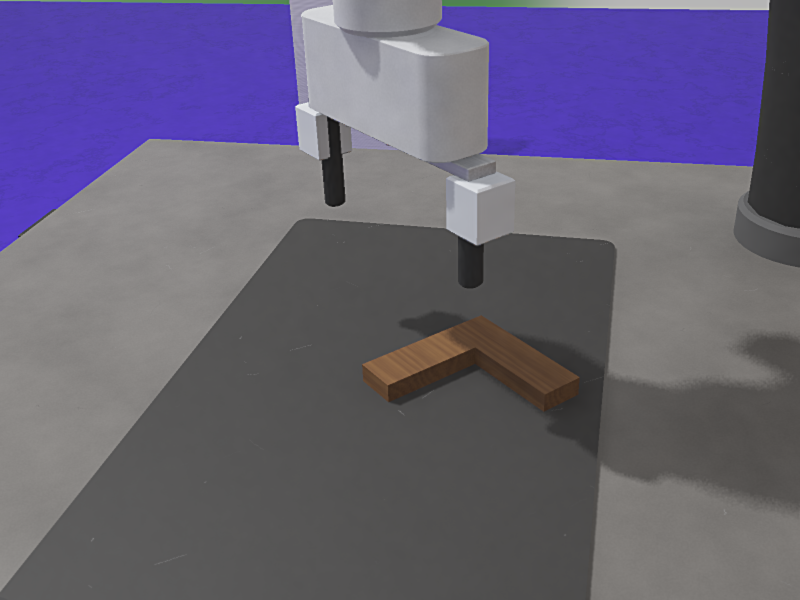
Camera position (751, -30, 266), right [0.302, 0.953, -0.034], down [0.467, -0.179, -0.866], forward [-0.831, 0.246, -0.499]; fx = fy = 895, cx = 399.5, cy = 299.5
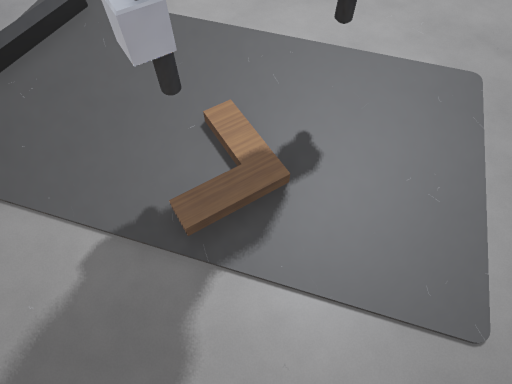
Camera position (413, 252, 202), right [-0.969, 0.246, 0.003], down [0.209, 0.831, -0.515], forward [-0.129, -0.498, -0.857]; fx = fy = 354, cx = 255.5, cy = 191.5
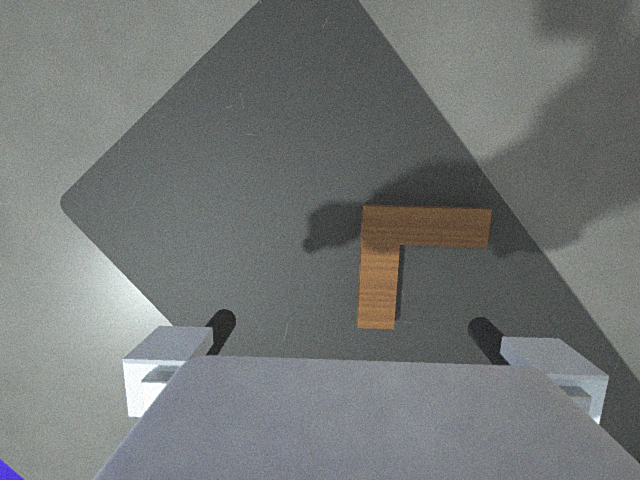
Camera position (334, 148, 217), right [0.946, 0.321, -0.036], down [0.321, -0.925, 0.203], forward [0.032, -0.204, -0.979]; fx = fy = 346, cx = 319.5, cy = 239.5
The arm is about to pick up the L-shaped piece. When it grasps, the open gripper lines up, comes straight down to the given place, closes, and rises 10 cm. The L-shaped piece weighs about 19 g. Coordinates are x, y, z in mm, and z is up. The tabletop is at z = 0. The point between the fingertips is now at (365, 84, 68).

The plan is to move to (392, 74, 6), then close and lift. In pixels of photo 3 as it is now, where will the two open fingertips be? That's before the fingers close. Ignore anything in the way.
(298, 305) and (462, 310)

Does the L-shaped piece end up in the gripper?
Yes.
